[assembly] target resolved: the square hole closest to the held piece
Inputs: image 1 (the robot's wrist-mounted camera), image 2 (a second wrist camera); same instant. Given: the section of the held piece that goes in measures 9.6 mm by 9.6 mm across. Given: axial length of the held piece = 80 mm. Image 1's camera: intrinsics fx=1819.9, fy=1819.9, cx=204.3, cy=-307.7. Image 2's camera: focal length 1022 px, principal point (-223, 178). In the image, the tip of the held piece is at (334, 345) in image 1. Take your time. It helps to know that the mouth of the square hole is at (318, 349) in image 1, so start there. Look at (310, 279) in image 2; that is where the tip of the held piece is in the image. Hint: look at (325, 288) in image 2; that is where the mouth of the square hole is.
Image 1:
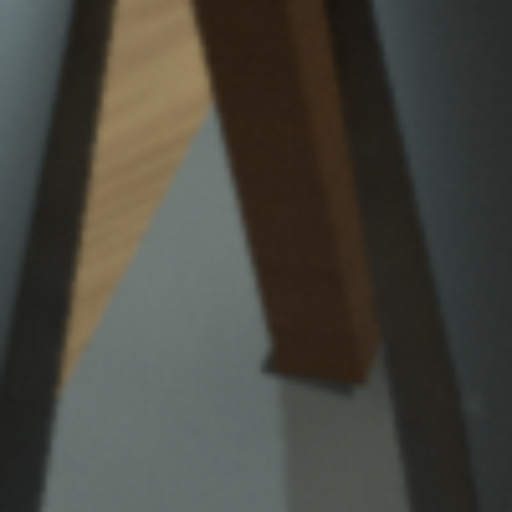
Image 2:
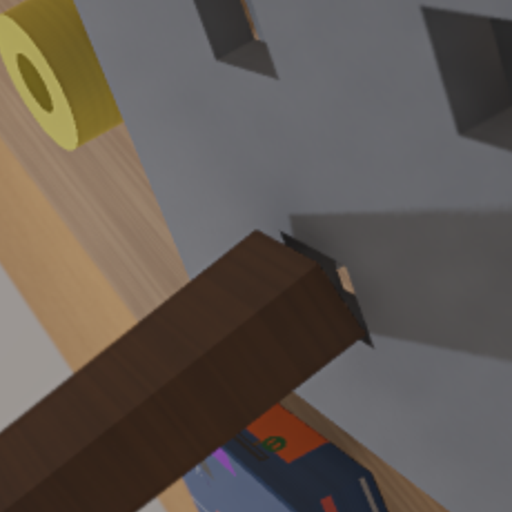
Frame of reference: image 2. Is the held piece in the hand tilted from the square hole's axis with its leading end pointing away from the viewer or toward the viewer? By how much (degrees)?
Toward, 7°
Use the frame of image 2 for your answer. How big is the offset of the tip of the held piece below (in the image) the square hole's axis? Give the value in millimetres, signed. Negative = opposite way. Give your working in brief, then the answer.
Leading end at (310, 279), square hole at (325, 288)
Gap along the axis ≈ 1.1 mm
Pushed straight in, it lands at (320, 274)
Its miss has a component of 15.1 px toward the top of the picture
Scale that way ≈ 11.05 px/mm
Offset = 15.1 / 11.05 = 1.4 mm
=> -1.4
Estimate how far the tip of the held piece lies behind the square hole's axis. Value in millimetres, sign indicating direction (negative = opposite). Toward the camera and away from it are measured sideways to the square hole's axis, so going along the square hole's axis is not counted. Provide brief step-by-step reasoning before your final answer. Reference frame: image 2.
Image 2: leading end at (310, 279), square hole at (325, 288)
Image 1: leading end at (334, 345), square hole at (318, 349)
Let g be the gap along the axis, d the offset away from image 2's camera, and s the offset downward in image 2
s ≈ -1.4 mm
In image 2 it looks 0.7 mm out along the axis: 0.93 g + 0.36 d = 0.7
In image 1 it looks 0.5 mm out along the axis: 0.66 g + 0.7 d - 0.29 s = 0.5
Solving: g = 1.1 mm, d = -0.9 mm
=> -0.9
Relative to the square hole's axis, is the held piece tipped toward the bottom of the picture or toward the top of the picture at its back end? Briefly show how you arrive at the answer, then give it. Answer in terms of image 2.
Leading end at (310, 279)
30 mm back along its center line: (65, 471)
If it were straight, that would be at (36, 428)
The difference has a component of 52.5 px toward the bottom of the picture
At about 10.91 px/mm, that's 52.5 / 10.91 = 4.8 mm
Its back end leans asin(4.8 / 30) = 9° that way, so its leading end points toward the top of the picture
=> Down
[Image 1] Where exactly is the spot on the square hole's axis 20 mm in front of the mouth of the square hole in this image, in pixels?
(325, 209)
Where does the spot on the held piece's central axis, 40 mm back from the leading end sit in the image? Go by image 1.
(268, 37)
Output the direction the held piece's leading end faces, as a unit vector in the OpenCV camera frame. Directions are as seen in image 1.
[0.19, 0.89, 0.42]
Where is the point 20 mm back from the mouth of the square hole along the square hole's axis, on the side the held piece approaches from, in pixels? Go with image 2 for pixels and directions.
(143, 387)
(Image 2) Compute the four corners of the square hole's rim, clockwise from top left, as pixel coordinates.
(279, 230), (345, 265), (375, 349), (308, 307)
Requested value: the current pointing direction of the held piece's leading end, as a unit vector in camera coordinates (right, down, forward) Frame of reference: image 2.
[0.77, -0.64, -0.07]
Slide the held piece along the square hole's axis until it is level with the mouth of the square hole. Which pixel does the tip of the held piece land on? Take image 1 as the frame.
(333, 352)
